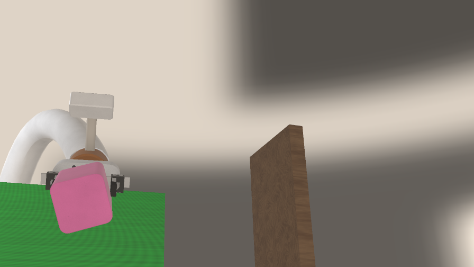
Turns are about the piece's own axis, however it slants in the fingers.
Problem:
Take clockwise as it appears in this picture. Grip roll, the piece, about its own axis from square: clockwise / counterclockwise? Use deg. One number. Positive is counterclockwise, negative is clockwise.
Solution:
17
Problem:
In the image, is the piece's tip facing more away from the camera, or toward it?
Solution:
Toward
